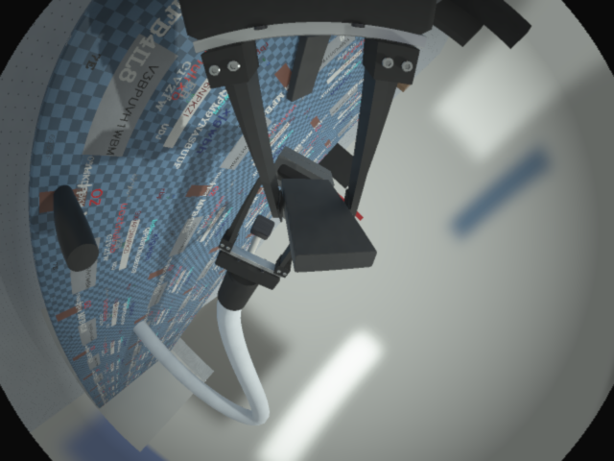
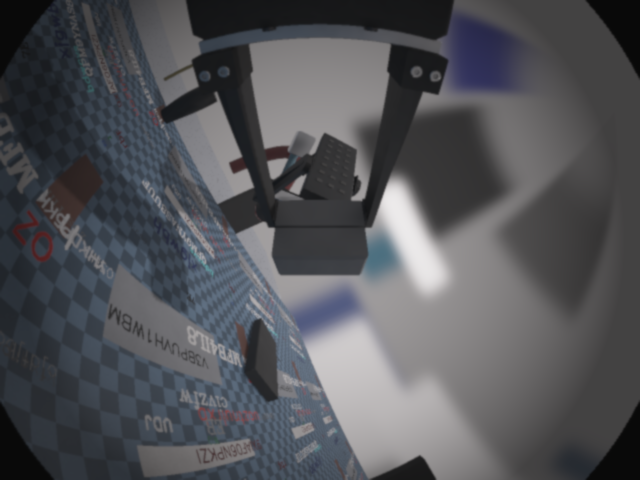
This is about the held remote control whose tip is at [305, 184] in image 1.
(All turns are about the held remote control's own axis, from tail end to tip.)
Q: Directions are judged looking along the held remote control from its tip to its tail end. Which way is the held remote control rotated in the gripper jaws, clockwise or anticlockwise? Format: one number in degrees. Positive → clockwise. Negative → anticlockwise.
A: -7
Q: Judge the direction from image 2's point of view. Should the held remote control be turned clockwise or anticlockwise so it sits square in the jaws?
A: Clockwise
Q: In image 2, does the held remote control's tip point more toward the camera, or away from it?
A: Toward
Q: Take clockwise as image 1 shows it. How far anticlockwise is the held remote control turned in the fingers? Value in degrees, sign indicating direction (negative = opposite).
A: -7
